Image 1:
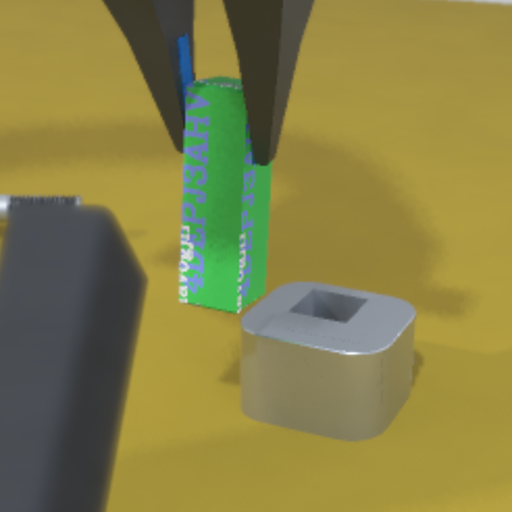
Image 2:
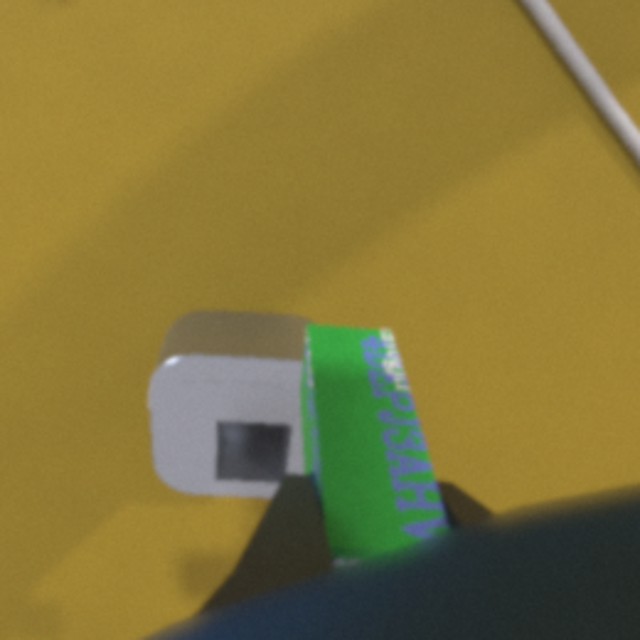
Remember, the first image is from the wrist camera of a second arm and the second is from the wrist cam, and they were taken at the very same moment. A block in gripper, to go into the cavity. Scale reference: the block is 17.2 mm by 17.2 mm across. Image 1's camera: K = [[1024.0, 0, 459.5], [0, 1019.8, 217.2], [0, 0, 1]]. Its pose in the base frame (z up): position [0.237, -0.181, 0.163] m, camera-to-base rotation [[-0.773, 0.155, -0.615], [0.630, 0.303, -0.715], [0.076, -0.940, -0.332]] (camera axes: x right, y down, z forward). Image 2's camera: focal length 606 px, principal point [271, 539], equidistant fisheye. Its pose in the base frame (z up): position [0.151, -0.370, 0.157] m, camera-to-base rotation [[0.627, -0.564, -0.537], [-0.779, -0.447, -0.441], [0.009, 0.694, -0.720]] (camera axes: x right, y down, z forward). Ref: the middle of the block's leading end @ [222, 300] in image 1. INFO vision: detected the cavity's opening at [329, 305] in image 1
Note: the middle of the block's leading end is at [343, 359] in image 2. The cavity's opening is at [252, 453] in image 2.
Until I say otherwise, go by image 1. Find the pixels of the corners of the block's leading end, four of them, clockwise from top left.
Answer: [184, 303], [211, 287], [260, 296], [235, 313]
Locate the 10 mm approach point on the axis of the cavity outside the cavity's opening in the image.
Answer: [330, 275]
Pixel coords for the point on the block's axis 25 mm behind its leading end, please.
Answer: [226, 214]
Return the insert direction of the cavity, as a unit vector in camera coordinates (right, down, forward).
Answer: [-0.08, 0.94, 0.33]
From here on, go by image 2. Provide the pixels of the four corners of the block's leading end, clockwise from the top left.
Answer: [310, 325], [384, 331], [372, 391], [304, 387]
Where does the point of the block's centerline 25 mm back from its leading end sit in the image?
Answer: [355, 432]
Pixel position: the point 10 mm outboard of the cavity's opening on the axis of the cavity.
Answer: [251, 476]
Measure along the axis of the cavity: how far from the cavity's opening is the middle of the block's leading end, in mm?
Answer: 13 mm
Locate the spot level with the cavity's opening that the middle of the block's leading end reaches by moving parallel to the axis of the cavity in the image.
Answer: [337, 335]
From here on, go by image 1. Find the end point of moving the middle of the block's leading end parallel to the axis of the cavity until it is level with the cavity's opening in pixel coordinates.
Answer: [223, 340]
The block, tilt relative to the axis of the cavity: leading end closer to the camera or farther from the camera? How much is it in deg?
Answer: 4° closer
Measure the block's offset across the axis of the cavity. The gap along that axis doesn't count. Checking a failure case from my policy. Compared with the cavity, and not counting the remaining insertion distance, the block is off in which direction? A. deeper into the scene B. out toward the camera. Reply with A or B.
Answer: B
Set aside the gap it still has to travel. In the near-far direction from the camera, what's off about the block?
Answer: It's too near the camera.
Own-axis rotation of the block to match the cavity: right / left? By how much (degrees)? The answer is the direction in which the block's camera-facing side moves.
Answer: 1° left
